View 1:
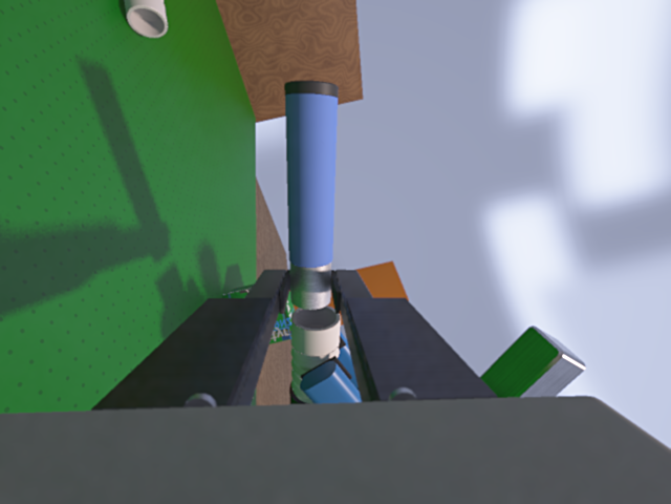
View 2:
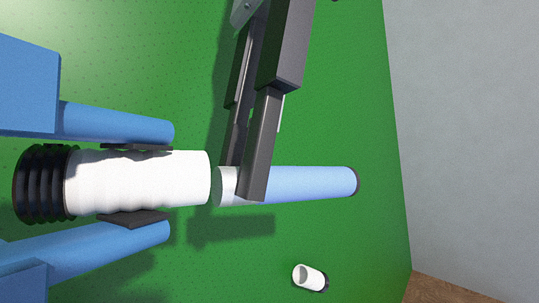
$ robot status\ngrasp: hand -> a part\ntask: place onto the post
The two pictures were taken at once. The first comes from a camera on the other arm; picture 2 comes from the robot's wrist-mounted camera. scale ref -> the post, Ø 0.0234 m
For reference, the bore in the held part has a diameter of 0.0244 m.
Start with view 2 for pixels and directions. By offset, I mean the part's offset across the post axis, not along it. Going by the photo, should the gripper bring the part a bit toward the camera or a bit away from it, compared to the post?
A bit away from the camera, 3.8 mm.
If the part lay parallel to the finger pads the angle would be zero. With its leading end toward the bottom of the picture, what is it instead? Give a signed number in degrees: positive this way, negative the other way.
-1
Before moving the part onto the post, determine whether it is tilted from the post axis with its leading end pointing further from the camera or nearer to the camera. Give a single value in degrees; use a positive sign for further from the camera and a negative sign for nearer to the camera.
-1
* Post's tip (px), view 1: [310, 299]
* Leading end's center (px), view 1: [315, 316]
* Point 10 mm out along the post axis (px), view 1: [310, 314]
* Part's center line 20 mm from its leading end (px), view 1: [315, 344]
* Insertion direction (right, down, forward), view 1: [0.04, -0.93, -0.36]
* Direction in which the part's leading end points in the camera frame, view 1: [0.05, -0.93, -0.38]
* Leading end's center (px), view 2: [203, 177]
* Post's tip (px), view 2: [216, 186]
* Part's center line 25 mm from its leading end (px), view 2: [151, 179]
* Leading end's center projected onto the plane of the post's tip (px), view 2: [218, 176]
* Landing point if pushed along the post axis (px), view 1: [316, 304]
